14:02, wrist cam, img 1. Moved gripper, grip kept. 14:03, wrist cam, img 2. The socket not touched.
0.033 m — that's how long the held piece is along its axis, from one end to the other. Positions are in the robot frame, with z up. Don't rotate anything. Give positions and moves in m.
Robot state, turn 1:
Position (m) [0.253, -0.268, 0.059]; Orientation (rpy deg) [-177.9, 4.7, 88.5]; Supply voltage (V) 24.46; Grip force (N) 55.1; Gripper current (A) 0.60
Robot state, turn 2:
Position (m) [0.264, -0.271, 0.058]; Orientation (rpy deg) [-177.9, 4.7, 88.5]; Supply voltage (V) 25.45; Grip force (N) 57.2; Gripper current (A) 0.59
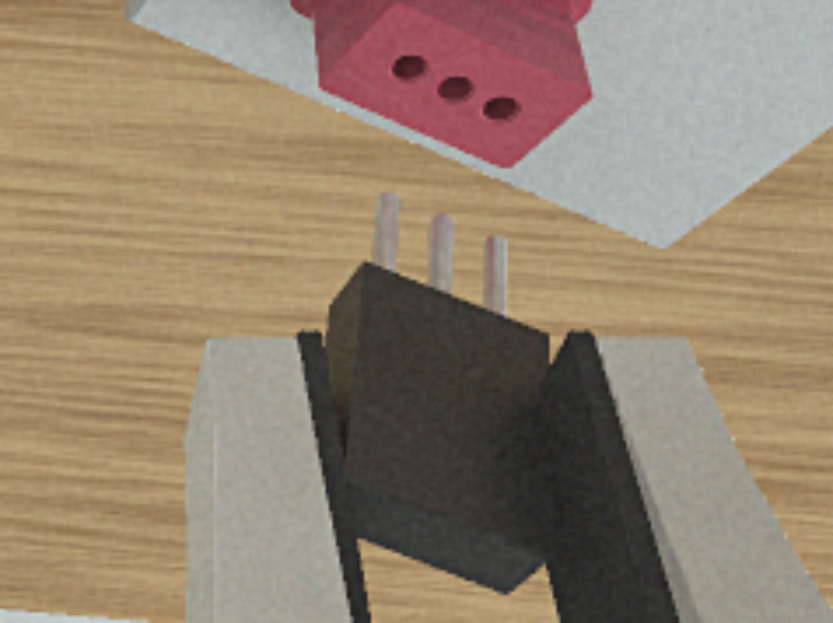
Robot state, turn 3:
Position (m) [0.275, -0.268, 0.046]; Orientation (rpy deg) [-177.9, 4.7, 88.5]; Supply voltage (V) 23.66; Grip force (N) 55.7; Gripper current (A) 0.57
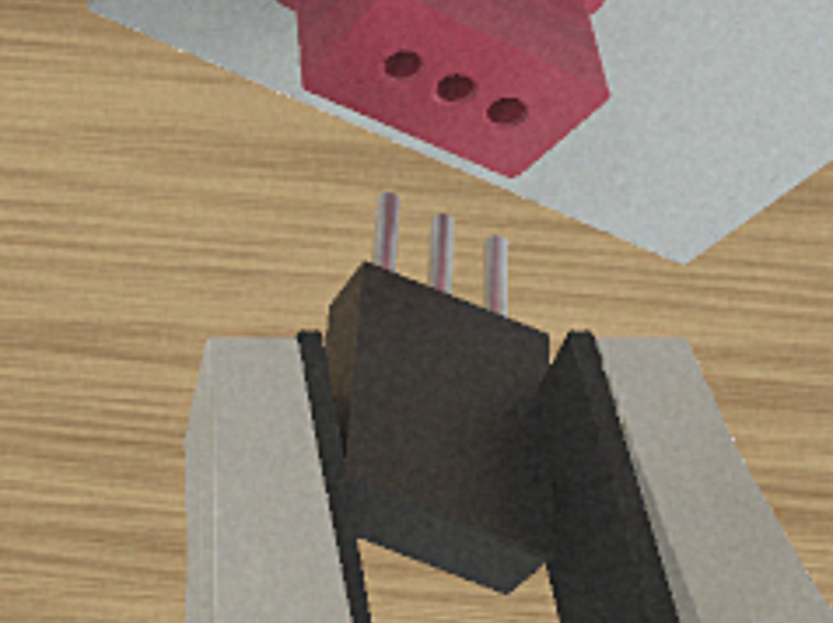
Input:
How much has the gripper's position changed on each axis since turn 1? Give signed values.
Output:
[0.022, 0.000, -0.013]
